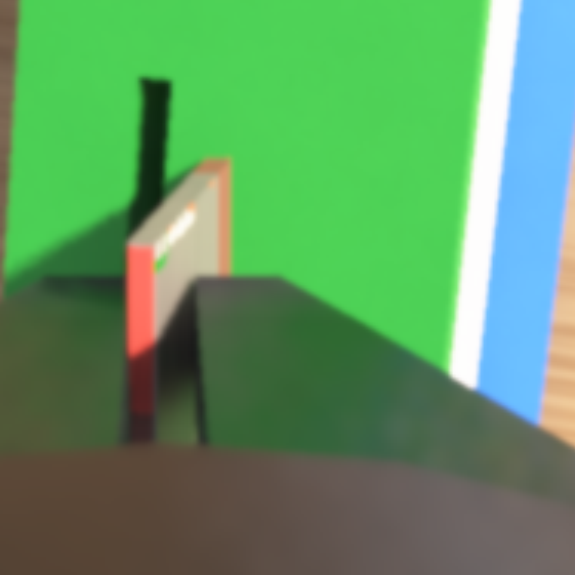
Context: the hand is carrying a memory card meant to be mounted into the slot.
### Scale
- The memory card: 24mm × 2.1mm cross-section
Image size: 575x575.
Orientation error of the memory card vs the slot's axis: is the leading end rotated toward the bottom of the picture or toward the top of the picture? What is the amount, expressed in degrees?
0 degrees

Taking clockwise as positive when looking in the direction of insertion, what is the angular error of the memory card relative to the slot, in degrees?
-4°

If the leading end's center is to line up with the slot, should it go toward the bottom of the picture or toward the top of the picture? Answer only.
up

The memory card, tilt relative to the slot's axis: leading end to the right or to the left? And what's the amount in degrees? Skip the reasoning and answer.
0 degrees
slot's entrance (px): (144, 224)
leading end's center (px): (218, 298)
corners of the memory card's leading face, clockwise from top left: (206, 157), (231, 158), (229, 435), (205, 434)
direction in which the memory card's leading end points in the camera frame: [0.19, -0.24, 0.95]
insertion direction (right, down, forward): [0.19, -0.24, 0.95]
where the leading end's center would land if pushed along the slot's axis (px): (218, 298)
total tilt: 0 degrees
